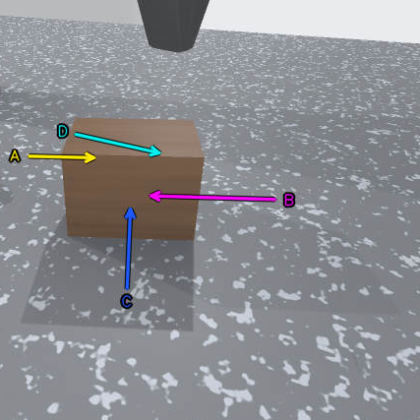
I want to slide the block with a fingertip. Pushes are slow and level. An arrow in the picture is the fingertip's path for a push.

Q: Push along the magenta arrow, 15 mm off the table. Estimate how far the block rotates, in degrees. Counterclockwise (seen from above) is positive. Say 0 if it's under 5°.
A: -27
